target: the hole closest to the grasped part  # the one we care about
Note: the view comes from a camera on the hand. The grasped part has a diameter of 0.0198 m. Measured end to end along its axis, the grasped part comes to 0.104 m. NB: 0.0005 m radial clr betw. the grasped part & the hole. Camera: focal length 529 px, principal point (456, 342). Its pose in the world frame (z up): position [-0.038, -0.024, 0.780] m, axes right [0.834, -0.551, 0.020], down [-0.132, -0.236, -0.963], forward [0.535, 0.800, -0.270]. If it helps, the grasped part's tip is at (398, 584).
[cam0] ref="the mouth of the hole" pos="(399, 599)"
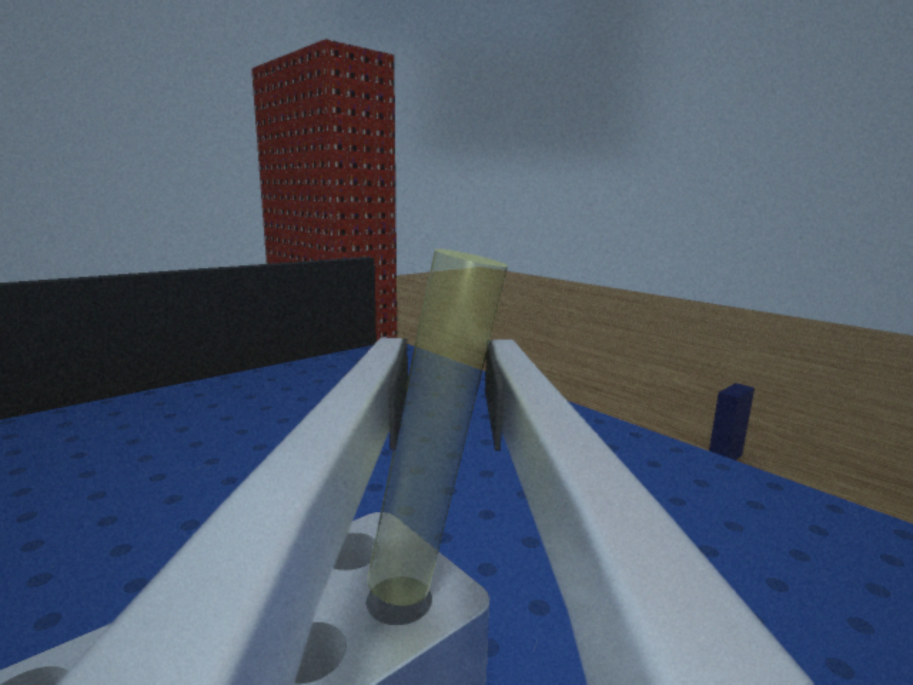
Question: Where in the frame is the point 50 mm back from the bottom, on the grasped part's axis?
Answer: (430, 440)
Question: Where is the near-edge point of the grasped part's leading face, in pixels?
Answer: (398, 605)
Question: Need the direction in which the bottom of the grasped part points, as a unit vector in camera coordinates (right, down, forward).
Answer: [-0.21, 0.94, 0.25]
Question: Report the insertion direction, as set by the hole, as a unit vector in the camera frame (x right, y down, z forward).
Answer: [-0.02, 0.96, 0.27]
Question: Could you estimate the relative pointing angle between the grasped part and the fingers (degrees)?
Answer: 92°
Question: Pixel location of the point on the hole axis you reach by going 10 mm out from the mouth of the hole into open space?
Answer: (399, 572)
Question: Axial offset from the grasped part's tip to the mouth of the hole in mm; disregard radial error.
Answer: 5.7 mm
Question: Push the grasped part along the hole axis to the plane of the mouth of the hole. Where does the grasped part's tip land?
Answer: (398, 599)
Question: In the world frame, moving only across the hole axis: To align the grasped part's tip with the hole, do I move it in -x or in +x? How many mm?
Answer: +x, 0.2 mm
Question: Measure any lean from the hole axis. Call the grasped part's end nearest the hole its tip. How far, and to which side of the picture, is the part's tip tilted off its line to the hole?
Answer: 11° to the left
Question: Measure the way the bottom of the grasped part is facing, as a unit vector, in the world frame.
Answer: [-0.17, 0.10, -0.98]
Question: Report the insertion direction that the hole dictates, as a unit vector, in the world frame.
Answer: [0.00, 0.00, -1.00]
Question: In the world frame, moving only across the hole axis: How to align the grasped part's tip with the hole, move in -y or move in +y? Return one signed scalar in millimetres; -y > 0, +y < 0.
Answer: 0.3
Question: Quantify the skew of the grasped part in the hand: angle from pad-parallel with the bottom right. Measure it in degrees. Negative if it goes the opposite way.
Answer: -11
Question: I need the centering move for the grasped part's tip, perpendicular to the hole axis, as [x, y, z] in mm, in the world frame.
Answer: [0.2, -0.3, 0.0]
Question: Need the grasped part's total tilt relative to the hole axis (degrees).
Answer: 11°
